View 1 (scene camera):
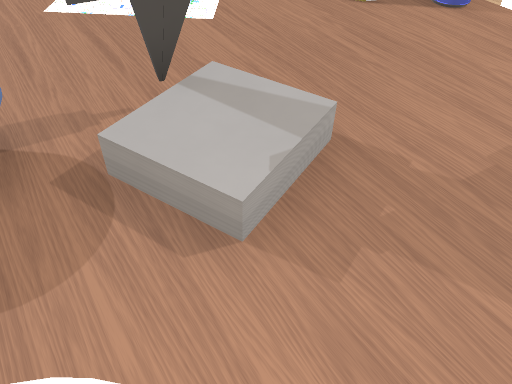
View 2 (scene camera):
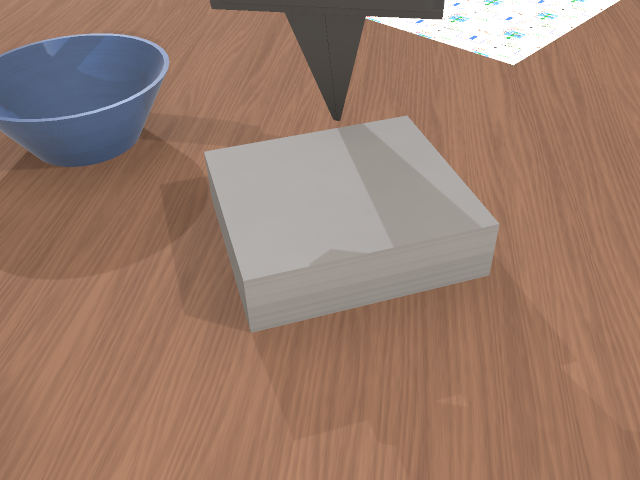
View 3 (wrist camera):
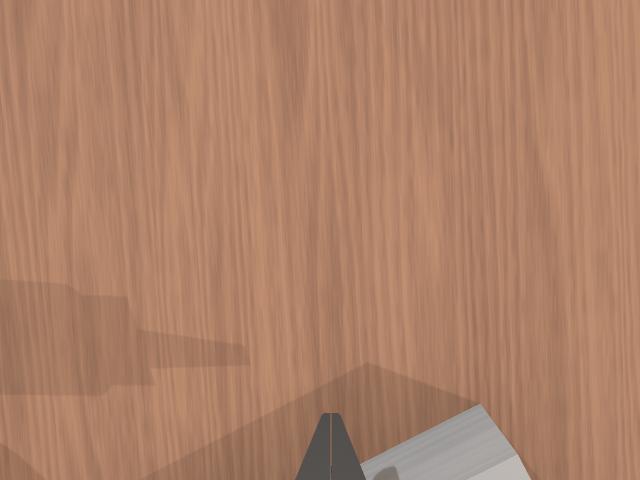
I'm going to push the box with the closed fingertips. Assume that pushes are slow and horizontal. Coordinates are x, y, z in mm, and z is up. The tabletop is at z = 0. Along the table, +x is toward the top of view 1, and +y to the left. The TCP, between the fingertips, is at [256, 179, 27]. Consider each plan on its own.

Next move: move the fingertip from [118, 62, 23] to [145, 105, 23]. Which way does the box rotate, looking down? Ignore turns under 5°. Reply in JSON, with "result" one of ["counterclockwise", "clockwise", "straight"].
{"result": "clockwise"}

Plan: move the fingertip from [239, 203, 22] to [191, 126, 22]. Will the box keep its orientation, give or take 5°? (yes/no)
yes

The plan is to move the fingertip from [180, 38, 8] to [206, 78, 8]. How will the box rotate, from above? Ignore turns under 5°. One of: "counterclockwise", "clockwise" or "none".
counterclockwise

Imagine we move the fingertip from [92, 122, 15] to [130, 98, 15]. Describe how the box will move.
It slides, and turns counterclockwise by about 15° (seen from above).

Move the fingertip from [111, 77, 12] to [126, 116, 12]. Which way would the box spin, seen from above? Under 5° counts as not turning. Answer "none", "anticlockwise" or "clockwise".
clockwise

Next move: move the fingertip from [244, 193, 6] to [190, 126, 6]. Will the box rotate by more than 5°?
No

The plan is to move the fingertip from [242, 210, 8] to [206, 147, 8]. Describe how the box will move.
It slides along with almost no turn.

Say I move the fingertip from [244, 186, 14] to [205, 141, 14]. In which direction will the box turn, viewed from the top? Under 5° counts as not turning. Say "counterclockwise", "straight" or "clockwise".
straight

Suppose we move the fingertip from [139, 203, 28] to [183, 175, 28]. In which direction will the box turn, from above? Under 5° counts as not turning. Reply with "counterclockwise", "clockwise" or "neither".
clockwise

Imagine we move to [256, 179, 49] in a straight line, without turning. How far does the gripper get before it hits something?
All the way

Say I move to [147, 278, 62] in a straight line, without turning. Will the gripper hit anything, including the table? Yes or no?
No

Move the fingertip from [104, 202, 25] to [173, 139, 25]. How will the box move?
It slides along with almost no turn.

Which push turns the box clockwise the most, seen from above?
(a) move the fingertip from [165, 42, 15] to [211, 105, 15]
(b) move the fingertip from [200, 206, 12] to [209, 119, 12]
(b)
